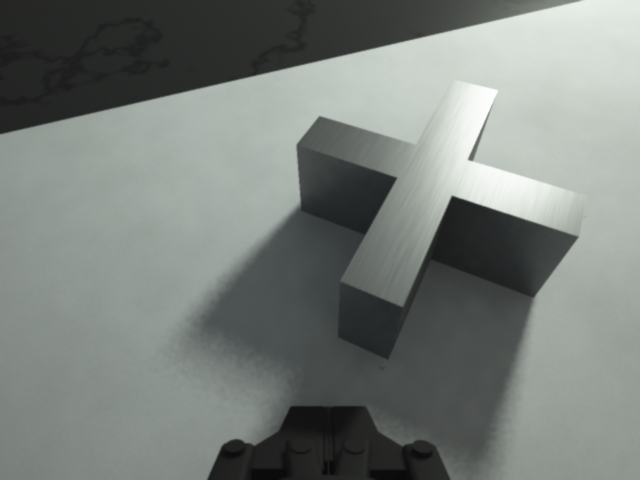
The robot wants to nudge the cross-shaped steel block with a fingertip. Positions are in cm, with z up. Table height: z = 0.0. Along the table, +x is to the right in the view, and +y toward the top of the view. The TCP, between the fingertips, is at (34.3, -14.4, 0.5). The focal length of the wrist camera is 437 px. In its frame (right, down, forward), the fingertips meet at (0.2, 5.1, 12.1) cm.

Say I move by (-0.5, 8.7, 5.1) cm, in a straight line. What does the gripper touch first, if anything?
The cross-shaped steel block

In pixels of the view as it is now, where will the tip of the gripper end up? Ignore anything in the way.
(309, 82)

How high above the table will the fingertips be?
5.5 cm

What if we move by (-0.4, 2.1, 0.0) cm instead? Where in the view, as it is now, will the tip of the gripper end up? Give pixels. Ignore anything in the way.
(314, 352)

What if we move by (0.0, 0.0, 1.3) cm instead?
(328, 411)
